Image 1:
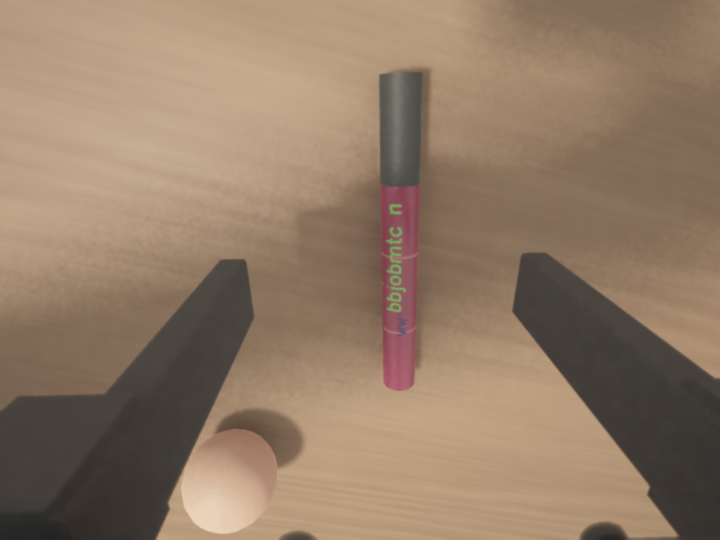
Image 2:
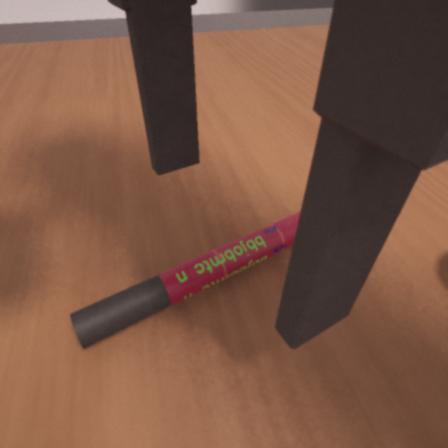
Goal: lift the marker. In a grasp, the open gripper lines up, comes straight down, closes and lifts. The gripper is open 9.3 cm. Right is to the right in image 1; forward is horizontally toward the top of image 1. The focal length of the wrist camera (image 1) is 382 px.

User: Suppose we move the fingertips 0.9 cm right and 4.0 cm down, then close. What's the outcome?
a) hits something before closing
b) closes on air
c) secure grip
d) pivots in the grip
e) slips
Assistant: c

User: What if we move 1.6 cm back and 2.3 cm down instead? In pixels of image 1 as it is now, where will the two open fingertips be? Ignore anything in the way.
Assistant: [268, 301] and [489, 295]

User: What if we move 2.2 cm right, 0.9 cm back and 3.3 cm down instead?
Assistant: [320, 274] and [531, 270]

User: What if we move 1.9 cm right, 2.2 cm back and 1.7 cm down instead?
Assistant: [314, 319] and [538, 314]

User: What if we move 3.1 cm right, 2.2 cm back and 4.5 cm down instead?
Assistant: [342, 289] and [535, 284]

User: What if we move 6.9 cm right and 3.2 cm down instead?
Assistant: [429, 256] and [644, 251]

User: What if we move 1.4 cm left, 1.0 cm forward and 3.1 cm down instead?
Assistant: [232, 236] and [457, 231]
